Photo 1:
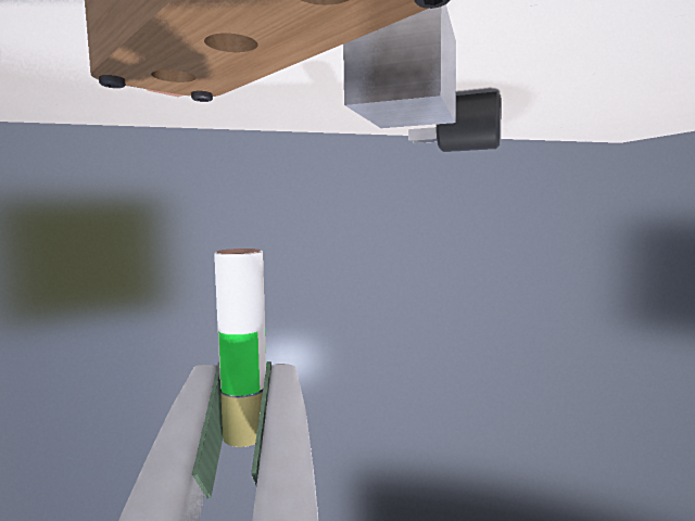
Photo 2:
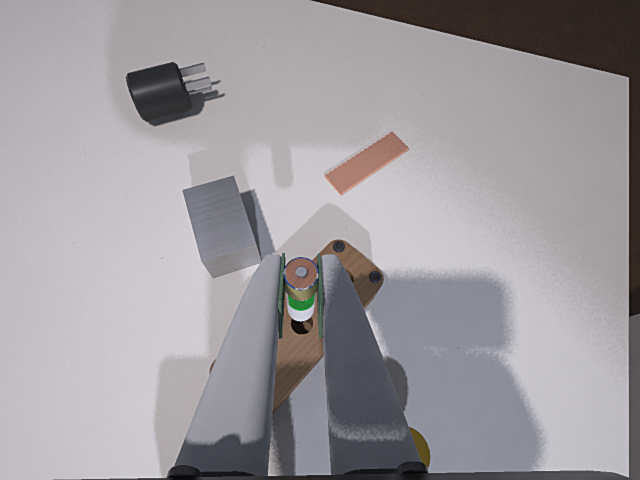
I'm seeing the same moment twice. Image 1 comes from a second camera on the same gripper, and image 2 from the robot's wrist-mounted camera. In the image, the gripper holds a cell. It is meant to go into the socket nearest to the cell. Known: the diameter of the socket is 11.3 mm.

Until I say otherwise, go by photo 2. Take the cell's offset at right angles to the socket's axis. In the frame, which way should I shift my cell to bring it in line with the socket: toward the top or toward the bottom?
top
